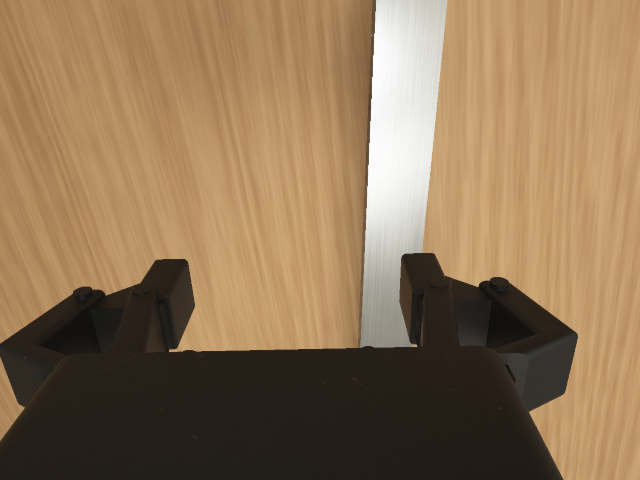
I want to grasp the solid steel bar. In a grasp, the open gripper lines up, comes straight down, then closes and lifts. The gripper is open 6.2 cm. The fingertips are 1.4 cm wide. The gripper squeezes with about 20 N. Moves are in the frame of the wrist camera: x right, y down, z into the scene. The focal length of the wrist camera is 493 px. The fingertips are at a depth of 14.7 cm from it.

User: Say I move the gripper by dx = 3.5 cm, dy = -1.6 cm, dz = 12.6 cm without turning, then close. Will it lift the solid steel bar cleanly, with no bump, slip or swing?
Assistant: Yes.

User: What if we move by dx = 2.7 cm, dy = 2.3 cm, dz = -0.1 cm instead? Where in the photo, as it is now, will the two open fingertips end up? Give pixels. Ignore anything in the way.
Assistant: (280, 363) and (490, 358)

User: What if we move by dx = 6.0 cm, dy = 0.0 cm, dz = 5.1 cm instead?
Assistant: (373, 272) and (529, 269)

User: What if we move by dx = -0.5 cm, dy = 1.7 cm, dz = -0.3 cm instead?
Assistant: (172, 342) and (384, 337)

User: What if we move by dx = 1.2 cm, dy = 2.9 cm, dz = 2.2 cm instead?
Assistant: (244, 363) and (425, 359)
